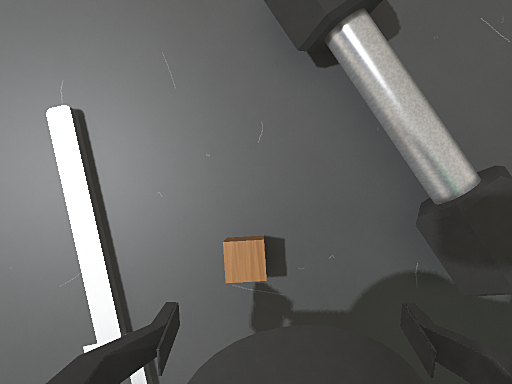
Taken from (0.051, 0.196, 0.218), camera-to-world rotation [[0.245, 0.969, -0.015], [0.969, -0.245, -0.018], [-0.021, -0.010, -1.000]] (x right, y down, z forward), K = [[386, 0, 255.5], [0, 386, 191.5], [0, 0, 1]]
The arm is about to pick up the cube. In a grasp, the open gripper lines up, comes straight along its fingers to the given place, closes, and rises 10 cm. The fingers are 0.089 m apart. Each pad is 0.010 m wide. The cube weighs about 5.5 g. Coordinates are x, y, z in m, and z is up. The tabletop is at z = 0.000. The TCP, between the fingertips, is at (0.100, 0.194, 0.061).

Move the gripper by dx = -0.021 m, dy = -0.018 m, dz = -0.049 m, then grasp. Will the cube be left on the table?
No

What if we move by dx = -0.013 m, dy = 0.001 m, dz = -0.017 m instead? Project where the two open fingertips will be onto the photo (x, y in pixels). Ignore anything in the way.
(182, 274) and (381, 274)

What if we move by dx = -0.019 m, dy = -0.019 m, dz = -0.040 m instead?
(151, 262) and (326, 263)

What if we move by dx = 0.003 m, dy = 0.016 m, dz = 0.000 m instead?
(219, 312) and (442, 313)
